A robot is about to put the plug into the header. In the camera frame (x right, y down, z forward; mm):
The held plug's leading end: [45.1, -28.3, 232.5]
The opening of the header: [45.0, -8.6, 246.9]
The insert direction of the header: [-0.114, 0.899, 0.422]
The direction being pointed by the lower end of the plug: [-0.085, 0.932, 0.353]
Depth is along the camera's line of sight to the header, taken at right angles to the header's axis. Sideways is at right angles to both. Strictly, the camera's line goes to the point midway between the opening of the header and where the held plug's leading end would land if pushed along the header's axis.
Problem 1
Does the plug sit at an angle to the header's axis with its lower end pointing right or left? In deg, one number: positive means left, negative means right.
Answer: -3

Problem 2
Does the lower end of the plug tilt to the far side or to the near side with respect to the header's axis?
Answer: near side

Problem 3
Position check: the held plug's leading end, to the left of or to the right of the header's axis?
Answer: left

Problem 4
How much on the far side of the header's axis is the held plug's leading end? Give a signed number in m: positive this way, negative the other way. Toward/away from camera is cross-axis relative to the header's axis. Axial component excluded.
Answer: -0.0052
